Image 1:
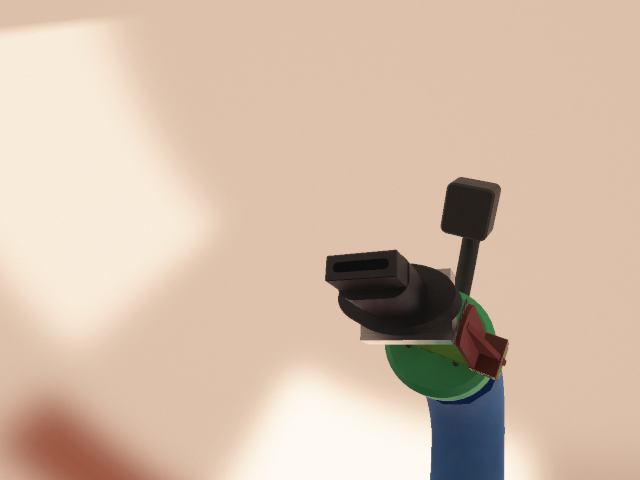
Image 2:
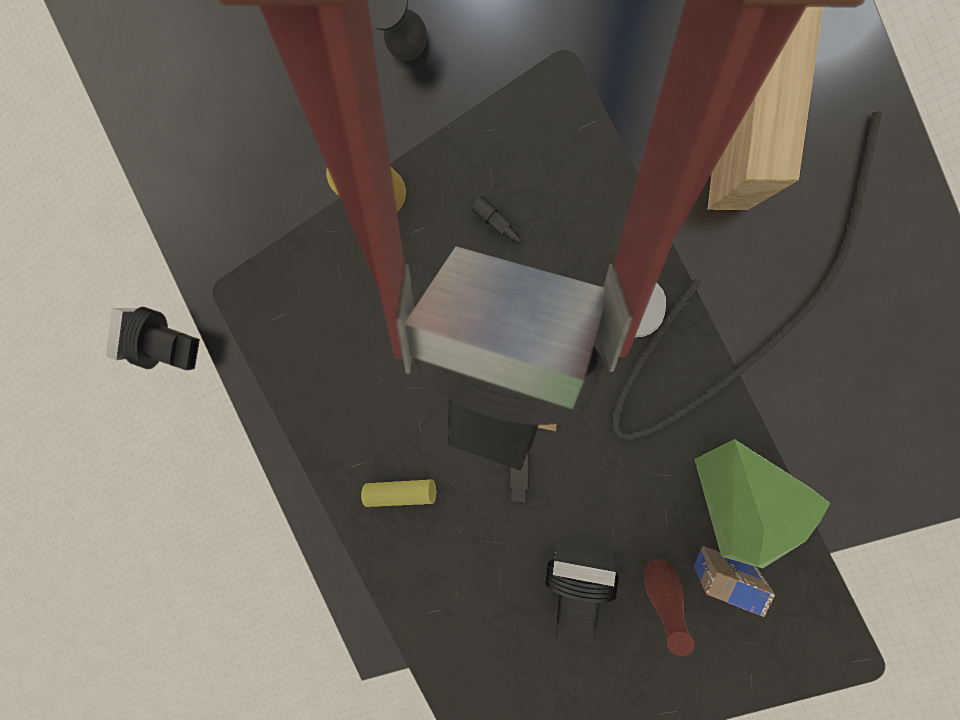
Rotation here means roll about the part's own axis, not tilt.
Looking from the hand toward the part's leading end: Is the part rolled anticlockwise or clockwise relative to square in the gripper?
Clockwise
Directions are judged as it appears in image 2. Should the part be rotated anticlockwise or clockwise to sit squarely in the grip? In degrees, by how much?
Anticlockwise, 20.7 deg
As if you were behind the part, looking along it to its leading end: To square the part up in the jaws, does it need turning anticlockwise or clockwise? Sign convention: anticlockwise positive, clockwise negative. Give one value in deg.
20.7
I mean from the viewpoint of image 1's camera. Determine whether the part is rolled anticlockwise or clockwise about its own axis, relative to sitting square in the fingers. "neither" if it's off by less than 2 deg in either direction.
Anticlockwise
